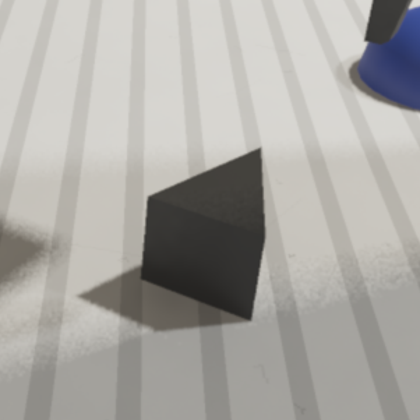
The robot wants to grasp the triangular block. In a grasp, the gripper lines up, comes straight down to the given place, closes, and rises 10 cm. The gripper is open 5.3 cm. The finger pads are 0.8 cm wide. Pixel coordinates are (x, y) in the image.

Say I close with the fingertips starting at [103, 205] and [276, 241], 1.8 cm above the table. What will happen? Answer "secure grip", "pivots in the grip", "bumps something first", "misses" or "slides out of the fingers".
secure grip
